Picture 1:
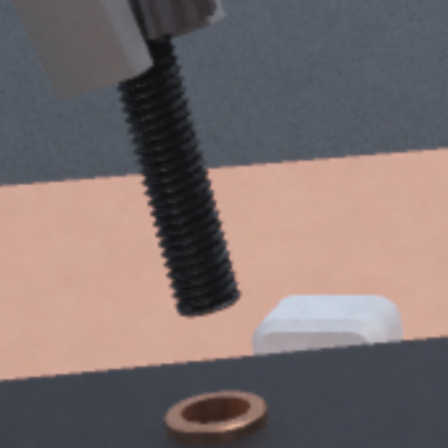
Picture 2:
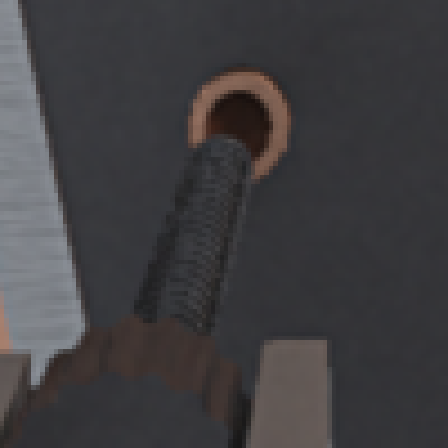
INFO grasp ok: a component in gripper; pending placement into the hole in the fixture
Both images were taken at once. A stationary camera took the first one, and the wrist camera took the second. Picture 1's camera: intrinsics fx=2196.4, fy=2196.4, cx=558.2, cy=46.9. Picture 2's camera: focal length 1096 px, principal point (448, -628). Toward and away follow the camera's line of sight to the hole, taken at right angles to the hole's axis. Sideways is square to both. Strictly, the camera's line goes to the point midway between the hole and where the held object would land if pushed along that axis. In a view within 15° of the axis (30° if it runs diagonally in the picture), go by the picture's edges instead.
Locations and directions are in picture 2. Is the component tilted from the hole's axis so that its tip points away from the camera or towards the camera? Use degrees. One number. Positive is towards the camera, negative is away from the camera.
7
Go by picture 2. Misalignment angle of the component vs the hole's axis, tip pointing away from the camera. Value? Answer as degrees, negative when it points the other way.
-7
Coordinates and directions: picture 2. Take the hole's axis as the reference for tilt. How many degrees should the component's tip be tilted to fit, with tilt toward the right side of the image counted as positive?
5°
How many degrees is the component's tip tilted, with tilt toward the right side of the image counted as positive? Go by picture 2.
-5°
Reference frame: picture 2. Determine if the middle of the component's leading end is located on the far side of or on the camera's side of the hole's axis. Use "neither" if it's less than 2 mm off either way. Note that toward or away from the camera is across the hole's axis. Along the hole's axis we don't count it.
neither
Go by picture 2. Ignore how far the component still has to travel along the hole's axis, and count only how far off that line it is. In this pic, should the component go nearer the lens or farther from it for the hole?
Farther
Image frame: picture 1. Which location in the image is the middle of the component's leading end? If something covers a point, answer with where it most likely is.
(209, 305)
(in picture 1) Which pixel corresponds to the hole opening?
(215, 409)
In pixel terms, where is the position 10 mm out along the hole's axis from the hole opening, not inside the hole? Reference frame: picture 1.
(208, 347)
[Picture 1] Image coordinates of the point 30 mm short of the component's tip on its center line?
(157, 112)
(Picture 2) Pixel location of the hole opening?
(237, 128)
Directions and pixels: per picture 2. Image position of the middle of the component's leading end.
(219, 171)
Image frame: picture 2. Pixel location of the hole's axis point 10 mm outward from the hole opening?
(224, 158)
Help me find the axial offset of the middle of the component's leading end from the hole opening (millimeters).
16.8 mm
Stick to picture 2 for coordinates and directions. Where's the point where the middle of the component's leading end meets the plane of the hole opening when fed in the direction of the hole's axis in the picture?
(241, 120)
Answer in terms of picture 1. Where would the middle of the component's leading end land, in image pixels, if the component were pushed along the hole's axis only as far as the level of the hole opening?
(221, 411)
